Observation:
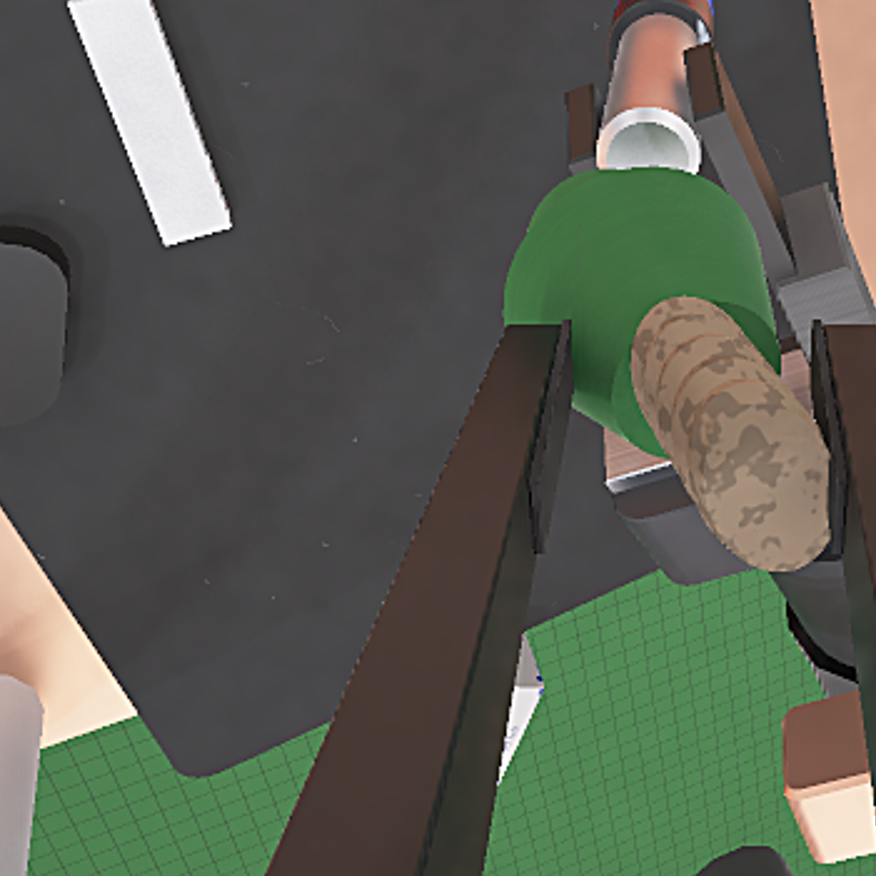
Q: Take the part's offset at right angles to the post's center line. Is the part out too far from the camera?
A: Yes

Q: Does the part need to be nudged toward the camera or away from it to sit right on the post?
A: Toward it

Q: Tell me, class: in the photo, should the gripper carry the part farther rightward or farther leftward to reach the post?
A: It should carry it farther rightward.

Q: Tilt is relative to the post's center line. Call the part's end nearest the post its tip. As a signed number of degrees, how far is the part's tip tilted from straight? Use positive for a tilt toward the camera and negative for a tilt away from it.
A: -6°

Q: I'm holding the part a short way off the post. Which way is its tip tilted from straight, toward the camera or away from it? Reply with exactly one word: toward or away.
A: away

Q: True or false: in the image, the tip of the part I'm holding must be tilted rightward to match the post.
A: True

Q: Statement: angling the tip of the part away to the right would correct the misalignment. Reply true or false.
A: true

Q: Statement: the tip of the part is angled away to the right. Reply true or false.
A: false
